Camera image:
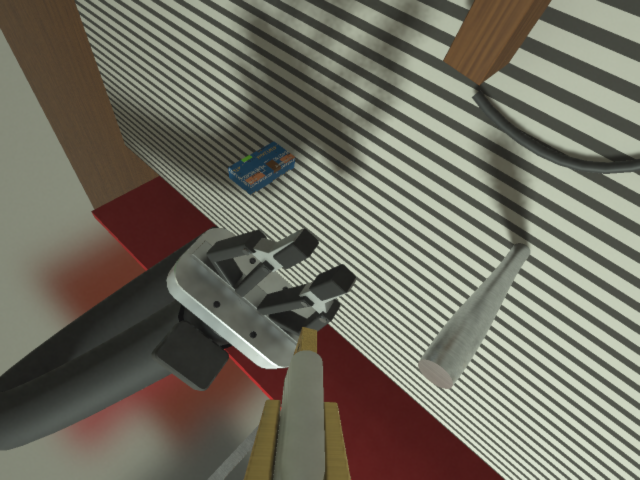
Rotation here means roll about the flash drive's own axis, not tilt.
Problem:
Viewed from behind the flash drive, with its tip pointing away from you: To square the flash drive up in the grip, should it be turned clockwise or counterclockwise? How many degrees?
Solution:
counterclockwise, 13°
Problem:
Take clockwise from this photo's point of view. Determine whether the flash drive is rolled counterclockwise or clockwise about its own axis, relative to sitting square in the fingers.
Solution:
clockwise
